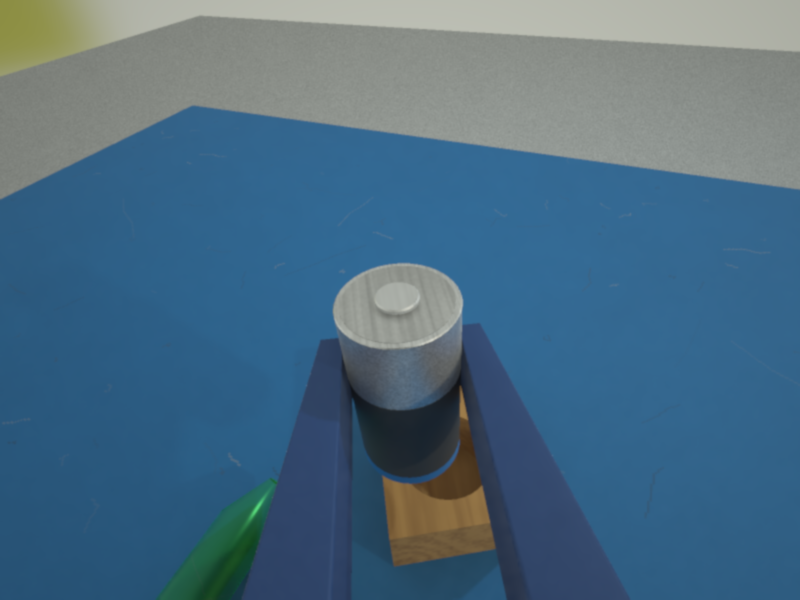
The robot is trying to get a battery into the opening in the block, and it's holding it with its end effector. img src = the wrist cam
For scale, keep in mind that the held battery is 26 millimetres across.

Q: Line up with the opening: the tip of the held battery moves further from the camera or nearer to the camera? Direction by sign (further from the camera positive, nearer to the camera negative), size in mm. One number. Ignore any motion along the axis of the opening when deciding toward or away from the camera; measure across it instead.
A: 6.1

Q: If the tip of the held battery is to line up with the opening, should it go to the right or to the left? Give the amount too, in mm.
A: right, 9.9 mm

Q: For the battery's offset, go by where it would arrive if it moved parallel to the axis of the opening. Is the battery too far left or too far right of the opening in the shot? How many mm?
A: Left, 9.9 mm

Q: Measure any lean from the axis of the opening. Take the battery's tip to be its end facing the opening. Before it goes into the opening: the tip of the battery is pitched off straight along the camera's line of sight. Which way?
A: Toward the lens

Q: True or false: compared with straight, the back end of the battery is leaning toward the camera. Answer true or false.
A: false

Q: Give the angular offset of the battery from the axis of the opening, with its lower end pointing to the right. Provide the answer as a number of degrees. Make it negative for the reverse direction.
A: 1.7

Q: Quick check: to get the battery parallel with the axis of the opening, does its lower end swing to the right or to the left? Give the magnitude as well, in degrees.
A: left, 1.7°

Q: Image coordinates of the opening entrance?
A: [445, 453]

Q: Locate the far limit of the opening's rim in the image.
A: [444, 414]

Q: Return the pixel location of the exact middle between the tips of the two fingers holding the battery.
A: [402, 351]

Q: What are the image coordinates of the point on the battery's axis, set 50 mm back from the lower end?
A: [397, 300]

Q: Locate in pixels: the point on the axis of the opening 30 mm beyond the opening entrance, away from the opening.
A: [448, 397]

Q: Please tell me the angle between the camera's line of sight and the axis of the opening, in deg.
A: 28.5°

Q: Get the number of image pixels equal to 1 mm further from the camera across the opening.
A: 3.0

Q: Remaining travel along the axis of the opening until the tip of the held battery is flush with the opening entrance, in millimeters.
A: 19.2 mm

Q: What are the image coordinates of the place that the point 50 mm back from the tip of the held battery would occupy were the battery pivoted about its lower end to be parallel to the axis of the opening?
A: [404, 305]

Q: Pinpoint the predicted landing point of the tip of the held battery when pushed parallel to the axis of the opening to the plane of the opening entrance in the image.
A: [413, 472]

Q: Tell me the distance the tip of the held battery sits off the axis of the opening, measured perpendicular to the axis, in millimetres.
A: 11.6 mm
